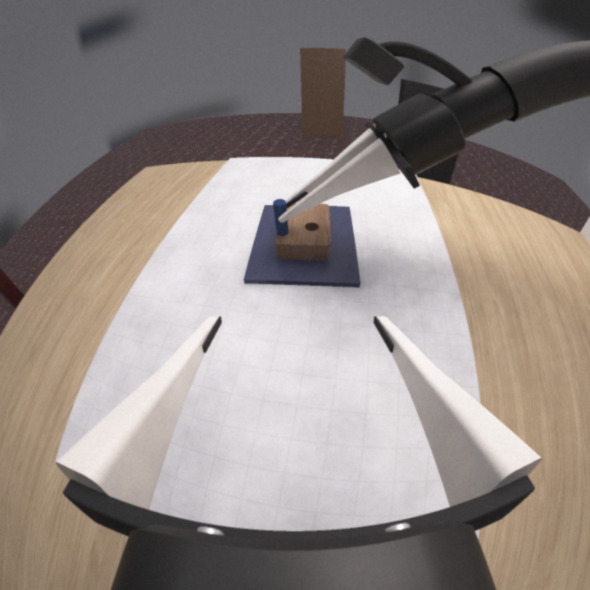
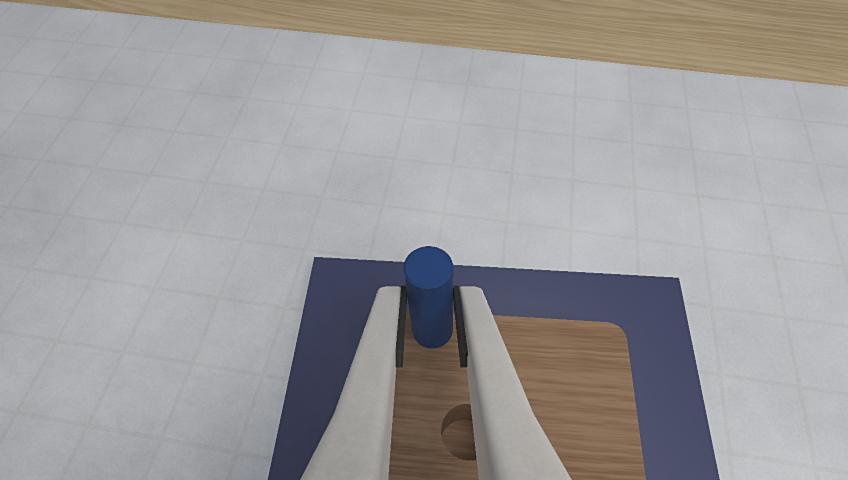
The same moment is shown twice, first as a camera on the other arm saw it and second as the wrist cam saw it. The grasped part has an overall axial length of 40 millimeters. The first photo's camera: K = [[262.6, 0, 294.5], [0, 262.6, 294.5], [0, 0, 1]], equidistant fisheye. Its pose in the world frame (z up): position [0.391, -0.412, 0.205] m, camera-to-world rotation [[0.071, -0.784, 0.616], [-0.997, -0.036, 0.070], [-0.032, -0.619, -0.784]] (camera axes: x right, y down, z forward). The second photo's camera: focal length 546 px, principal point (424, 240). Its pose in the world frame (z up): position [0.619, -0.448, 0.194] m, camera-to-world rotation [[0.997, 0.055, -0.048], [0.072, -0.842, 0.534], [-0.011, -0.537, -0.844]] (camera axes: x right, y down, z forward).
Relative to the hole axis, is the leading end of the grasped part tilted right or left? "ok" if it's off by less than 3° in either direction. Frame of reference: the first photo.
ok
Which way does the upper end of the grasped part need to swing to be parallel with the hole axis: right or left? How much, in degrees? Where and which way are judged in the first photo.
right, 1.5°
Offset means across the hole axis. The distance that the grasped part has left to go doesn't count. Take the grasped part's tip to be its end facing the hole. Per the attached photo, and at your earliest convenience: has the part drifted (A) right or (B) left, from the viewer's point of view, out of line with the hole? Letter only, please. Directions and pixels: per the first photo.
B
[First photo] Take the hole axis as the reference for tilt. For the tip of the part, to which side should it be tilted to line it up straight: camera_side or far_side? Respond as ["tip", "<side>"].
["tip", "camera_side"]
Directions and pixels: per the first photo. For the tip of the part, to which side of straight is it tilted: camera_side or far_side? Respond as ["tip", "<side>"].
["tip", "far_side"]
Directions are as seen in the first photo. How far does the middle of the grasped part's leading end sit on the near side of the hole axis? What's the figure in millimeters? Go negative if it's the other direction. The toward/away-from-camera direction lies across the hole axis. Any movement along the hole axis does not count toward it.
9.9
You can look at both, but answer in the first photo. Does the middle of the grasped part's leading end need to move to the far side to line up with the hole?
yes
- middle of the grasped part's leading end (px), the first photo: (282, 232)
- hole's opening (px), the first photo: (311, 226)
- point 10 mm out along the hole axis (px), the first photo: (311, 219)
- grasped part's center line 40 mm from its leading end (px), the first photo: (279, 202)
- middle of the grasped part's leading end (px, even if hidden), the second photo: (432, 330)
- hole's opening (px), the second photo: (468, 431)
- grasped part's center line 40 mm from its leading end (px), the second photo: (428, 266)
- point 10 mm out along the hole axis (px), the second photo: (470, 422)
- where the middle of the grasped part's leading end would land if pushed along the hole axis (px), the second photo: (432, 330)
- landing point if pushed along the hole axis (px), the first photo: (282, 232)
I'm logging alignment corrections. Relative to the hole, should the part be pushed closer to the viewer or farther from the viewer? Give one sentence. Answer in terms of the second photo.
It should be pushed closer to the viewer.
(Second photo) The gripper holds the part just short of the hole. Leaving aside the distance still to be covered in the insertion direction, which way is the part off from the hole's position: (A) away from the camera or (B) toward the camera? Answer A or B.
A
